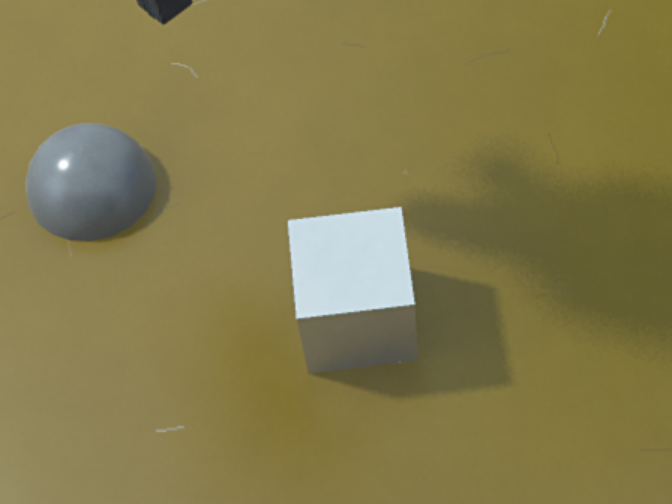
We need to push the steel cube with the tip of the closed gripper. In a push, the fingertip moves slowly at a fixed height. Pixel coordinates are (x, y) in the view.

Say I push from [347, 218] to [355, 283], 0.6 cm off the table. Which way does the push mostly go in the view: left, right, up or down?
down

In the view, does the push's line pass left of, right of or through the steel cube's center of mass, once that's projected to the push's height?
Through it

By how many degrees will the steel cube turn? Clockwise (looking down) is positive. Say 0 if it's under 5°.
0
